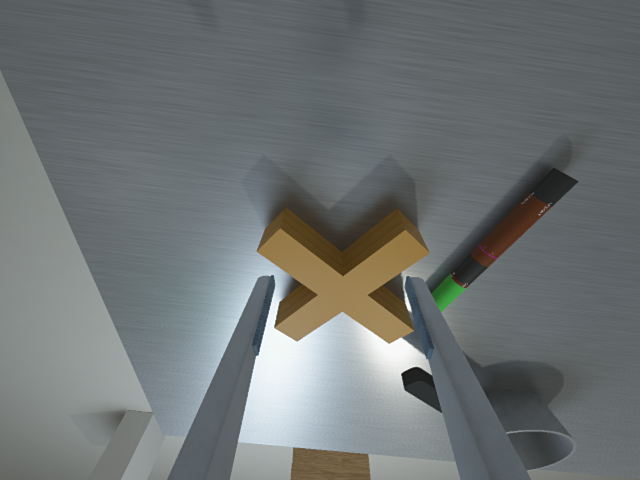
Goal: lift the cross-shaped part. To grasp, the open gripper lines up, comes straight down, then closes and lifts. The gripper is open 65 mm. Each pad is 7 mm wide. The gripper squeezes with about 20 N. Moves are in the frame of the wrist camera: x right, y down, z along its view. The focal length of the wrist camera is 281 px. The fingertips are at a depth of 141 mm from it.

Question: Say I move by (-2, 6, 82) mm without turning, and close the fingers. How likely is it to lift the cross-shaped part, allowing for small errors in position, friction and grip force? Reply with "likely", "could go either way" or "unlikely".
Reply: unlikely

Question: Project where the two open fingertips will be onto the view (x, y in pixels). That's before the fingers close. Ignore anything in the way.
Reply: (289, 273) and (371, 273)

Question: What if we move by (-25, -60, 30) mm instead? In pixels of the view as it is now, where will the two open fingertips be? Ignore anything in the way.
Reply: (241, 175) and (348, 174)

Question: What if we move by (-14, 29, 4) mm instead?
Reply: (248, 334) and (374, 336)

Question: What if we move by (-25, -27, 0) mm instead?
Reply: (226, 226) and (355, 226)

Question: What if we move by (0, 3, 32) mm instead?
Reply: (283, 277) and (389, 277)
